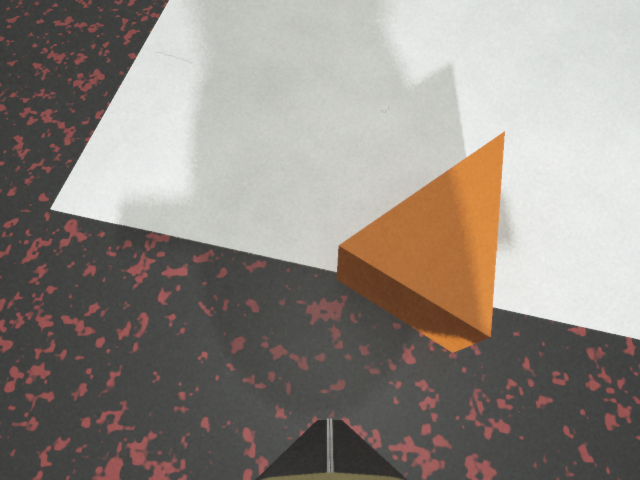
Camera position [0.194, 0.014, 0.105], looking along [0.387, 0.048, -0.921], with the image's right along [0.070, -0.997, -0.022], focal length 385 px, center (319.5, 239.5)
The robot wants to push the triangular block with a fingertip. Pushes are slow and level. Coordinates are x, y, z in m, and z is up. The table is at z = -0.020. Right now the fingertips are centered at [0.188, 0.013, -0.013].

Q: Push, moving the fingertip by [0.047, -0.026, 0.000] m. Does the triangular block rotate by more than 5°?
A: No.

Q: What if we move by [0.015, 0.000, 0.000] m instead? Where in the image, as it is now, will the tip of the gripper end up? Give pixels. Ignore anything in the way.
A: [332, 367]
